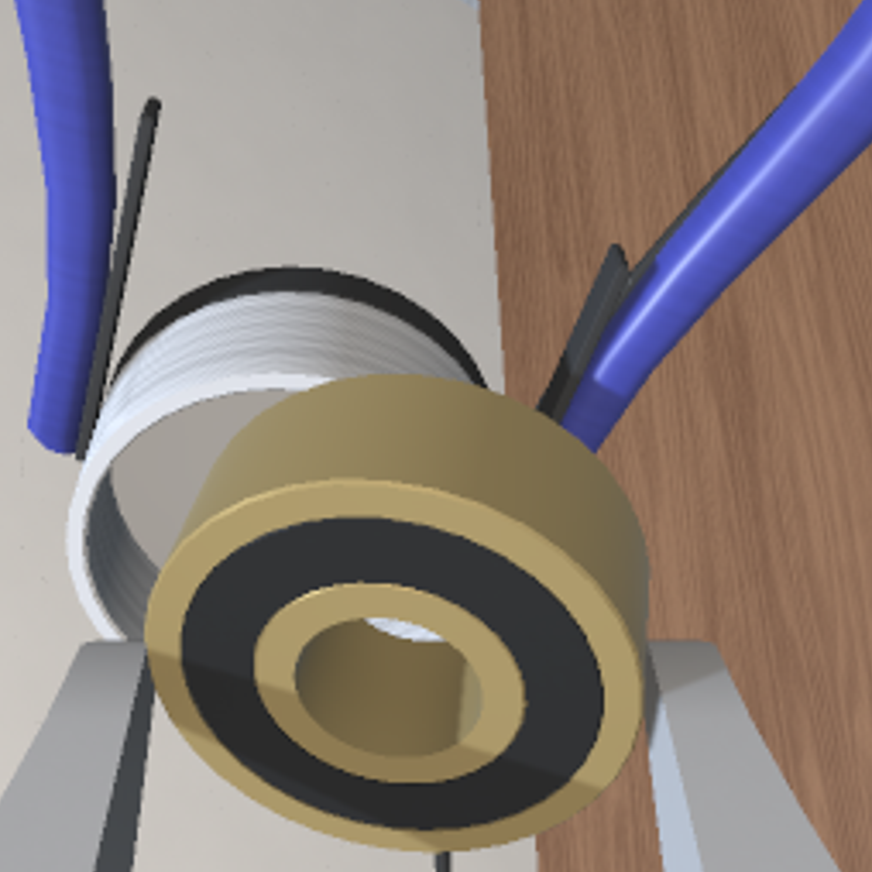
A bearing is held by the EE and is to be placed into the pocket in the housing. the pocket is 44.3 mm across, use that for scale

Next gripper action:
Swing the bearing's back end 10° right, pivoting on its leading end. Shift the bearing 13.0 mm left and 11.5 mm to the far side. Then guide it straight in.
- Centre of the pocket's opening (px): x=290, y=568
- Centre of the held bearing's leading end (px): x=417, y=575
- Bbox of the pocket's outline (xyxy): [86, 393, 491, 711]
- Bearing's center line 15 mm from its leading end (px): x=389, y=683
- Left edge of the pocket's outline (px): x=87, y=559
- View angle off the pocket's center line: 39°
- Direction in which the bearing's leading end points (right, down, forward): [0.17, -0.66, 0.73]
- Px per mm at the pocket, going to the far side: 7.2
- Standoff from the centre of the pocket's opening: 14.6 mm
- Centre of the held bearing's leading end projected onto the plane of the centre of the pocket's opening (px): x=416, y=487
